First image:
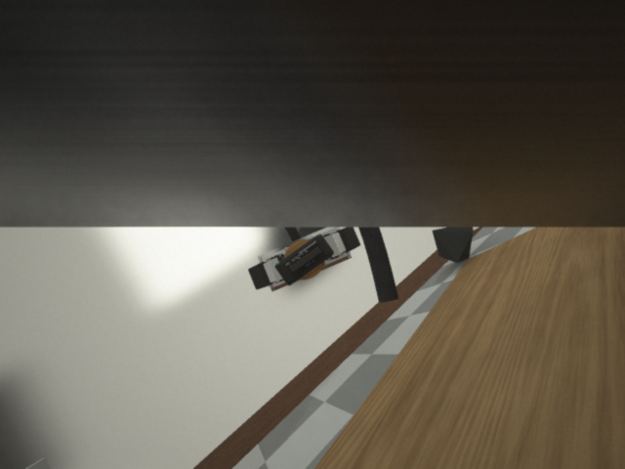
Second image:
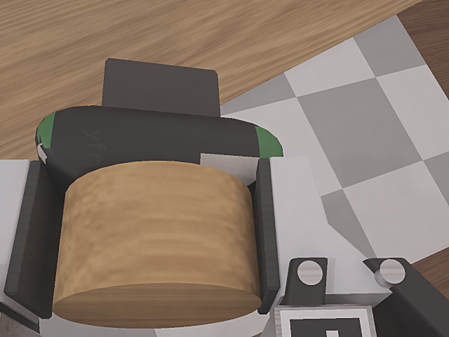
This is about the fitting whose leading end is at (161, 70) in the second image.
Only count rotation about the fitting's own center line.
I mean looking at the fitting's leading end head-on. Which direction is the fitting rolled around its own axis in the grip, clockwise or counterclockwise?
Counterclockwise

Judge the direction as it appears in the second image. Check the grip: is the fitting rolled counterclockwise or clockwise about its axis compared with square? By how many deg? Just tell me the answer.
Clockwise, 12.4 degrees

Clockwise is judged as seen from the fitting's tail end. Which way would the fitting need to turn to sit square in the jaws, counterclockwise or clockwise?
Counterclockwise

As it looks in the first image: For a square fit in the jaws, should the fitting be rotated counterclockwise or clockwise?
Clockwise
